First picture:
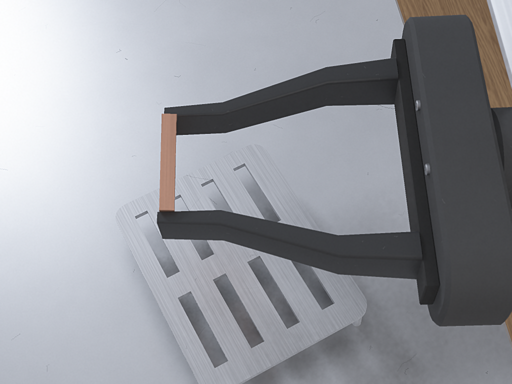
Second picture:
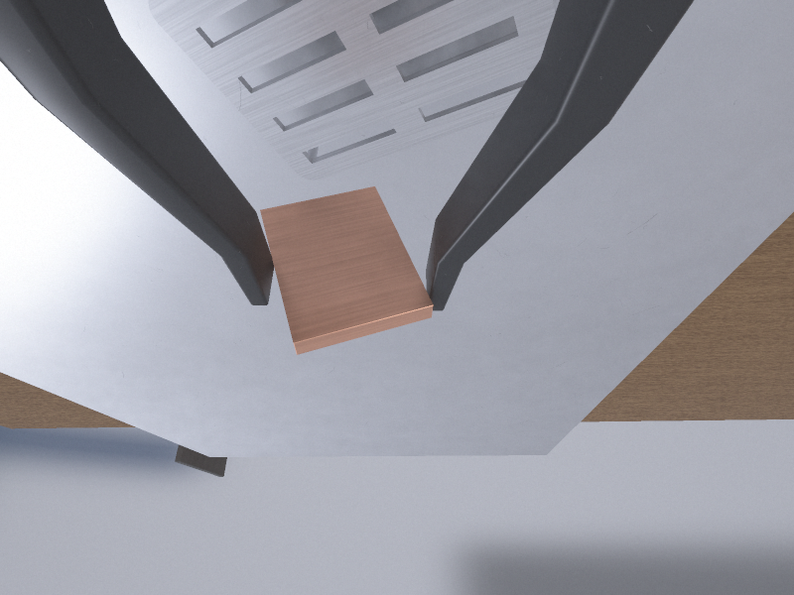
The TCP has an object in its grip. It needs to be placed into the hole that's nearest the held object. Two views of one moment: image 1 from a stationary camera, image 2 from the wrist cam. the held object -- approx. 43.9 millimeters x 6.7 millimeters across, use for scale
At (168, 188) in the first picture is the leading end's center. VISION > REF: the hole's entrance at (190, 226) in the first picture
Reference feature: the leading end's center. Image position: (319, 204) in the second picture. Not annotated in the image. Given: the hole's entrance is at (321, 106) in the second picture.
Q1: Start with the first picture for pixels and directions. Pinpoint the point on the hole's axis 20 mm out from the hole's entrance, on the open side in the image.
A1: (186, 209)
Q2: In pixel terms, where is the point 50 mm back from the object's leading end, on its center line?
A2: (168, 166)
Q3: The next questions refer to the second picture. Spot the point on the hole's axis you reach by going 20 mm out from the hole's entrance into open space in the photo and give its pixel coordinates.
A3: (317, 141)
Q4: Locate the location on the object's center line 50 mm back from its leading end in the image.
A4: (356, 304)
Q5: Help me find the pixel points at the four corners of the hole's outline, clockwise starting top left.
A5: (272, 118), (364, 79), (373, 94), (283, 131)
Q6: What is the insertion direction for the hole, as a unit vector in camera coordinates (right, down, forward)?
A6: [0.01, -0.88, 0.48]
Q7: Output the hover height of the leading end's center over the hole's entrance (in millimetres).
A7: 47.6 mm
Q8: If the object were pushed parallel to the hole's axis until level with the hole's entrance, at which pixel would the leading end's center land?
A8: (329, 117)
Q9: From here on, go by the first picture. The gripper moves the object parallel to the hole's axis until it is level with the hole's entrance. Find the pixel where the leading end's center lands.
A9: (181, 231)
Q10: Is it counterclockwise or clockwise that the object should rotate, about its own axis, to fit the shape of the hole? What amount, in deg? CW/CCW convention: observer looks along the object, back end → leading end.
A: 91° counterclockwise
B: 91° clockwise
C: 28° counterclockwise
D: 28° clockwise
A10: C
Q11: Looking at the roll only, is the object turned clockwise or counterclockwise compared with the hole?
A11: clockwise
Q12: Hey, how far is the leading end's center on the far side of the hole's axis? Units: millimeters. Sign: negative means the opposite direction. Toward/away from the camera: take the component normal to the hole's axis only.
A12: -1.3
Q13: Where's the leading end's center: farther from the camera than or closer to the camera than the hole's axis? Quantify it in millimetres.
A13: closer, 1.3 mm
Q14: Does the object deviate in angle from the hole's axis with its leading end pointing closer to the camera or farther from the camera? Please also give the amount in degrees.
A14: farther, 21°
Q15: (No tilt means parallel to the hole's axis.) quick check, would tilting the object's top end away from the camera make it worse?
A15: no
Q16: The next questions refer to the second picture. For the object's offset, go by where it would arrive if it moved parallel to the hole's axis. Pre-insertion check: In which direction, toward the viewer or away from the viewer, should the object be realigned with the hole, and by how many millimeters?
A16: Toward the viewer, 4.5 mm
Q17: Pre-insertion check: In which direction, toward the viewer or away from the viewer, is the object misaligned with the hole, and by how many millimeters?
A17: Away from the viewer, 4.5 mm
